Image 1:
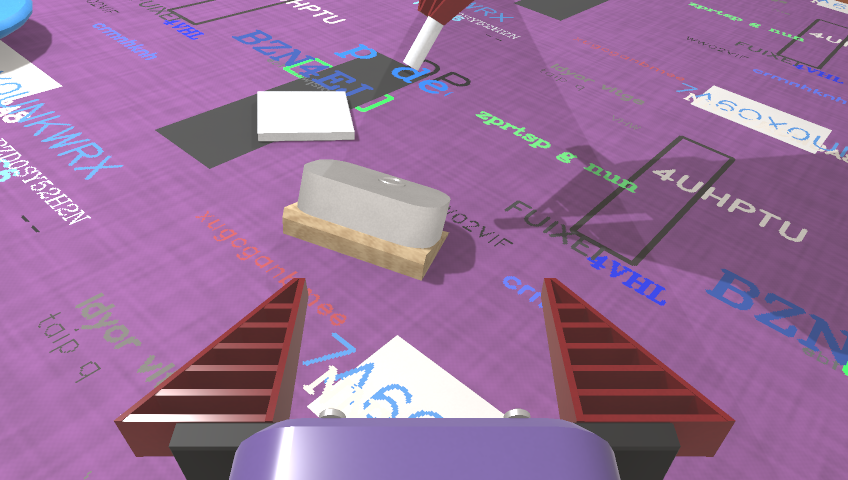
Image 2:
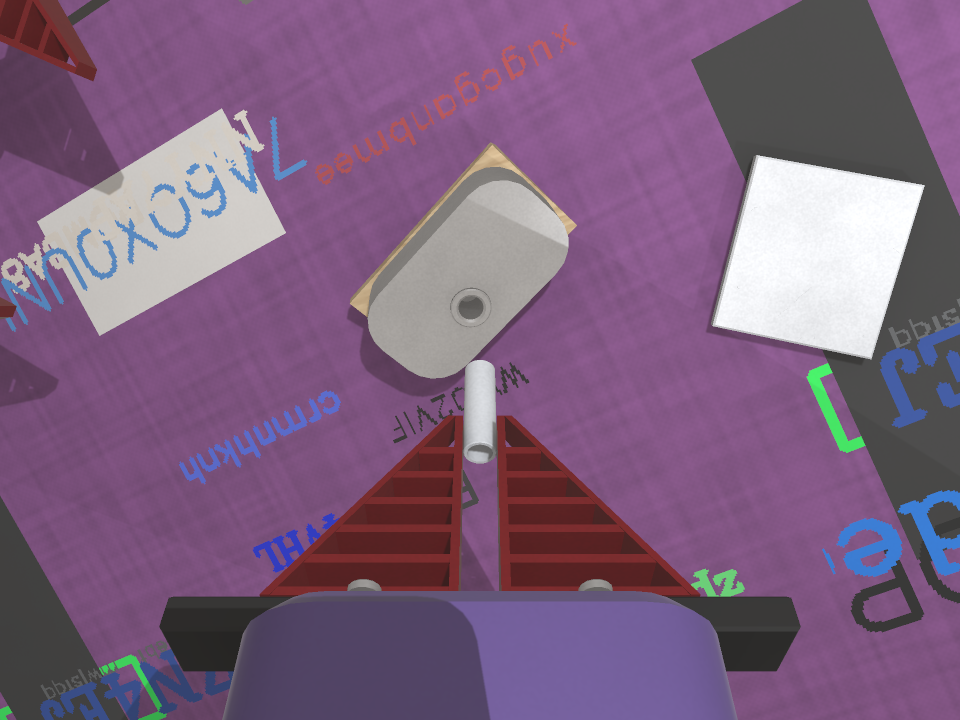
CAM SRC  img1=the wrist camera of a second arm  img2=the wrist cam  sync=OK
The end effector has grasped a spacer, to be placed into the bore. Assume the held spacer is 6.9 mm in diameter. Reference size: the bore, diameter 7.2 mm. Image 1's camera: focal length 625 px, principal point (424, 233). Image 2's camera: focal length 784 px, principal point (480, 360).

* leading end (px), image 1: (410, 66)
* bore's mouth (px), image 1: (392, 180)
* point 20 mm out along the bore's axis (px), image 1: (402, 134)
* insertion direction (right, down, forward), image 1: [-0.23, 0.92, 0.32]
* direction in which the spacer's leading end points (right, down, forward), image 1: [-0.51, 0.83, 0.24]
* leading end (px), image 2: (480, 371)
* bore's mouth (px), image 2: (471, 308)
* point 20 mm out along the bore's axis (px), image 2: (477, 337)
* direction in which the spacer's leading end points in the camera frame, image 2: [0.00, -0.67, 0.74]
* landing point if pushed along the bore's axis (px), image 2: (463, 295)
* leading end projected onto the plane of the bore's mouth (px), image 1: (385, 180)
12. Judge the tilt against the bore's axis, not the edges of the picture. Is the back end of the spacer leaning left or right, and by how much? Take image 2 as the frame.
Left, 8°
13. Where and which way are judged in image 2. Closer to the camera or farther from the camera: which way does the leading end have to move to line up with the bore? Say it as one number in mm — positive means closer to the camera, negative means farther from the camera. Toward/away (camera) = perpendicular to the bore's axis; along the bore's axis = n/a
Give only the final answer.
-4.3
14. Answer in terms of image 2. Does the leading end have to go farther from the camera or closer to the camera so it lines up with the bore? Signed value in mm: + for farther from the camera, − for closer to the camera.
+4.3
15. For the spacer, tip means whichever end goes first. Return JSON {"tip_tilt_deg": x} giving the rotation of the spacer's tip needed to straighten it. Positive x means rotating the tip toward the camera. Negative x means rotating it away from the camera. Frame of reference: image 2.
{"tip_tilt_deg": -16}
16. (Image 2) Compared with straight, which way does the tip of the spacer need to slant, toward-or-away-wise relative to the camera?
Away from the camera
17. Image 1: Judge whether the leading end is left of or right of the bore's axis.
left
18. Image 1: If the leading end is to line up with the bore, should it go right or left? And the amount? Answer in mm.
right, 2.7 mm
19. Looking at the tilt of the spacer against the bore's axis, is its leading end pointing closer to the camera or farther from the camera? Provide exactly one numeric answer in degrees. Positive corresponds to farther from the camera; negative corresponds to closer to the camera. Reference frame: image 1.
-2
